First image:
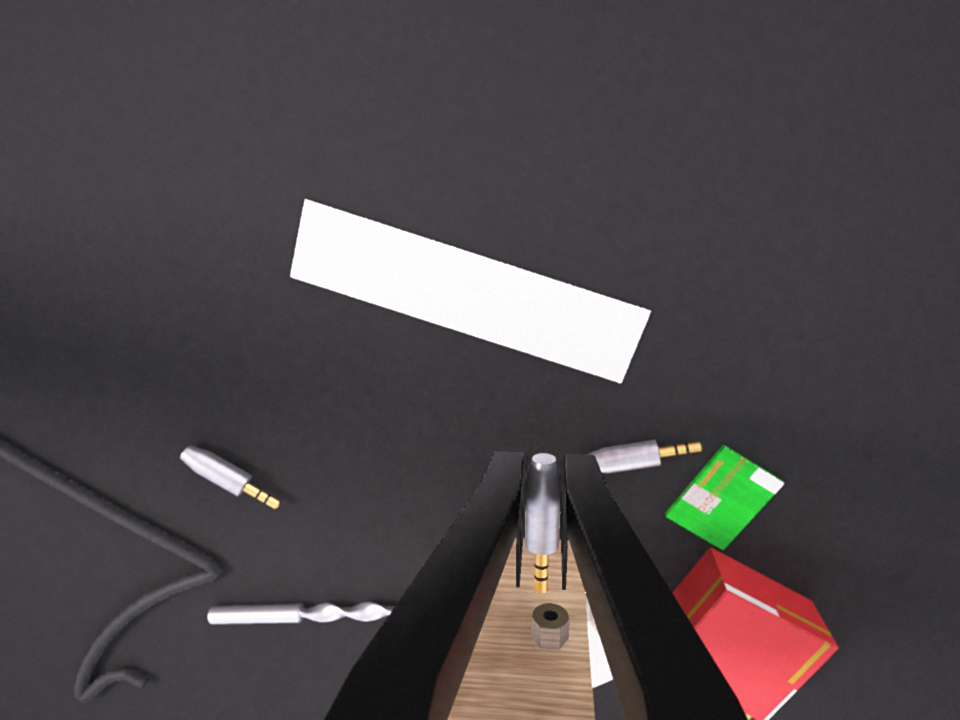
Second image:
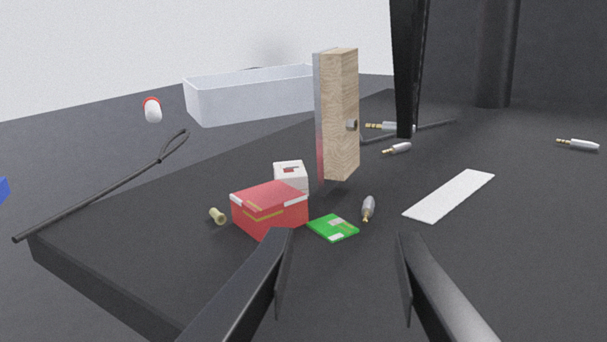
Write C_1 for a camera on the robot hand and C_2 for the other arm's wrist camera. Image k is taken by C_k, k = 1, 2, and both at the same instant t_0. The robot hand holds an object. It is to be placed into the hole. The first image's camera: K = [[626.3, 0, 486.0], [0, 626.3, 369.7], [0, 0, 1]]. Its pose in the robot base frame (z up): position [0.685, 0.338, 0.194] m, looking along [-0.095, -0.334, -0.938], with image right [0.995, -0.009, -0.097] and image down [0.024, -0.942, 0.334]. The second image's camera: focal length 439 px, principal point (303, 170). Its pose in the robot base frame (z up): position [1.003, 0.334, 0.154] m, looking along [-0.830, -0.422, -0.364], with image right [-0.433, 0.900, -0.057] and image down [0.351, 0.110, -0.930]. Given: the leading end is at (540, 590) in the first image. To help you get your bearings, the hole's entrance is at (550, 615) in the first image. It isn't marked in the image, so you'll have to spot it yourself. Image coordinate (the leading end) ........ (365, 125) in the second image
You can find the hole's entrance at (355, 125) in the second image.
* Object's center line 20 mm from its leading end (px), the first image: (542, 523)
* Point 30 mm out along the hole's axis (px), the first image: (553, 516)
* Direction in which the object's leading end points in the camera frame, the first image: [0.01, 0.94, 0.33]
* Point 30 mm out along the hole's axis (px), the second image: (393, 128)
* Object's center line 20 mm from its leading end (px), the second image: (391, 127)
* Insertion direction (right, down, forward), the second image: [-0.90, -0.11, 0.42]
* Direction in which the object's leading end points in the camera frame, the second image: [-0.90, -0.11, 0.42]
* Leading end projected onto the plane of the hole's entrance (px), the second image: (356, 125)
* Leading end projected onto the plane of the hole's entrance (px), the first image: (540, 613)
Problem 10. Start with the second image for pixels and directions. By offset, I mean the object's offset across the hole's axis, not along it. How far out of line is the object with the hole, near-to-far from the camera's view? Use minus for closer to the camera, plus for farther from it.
+3 mm
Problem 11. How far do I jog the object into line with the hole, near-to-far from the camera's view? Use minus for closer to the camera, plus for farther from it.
-3 mm
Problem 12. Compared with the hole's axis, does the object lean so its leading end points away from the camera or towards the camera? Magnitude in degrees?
0.0°
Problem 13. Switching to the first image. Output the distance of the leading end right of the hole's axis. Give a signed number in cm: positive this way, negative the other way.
-0.3
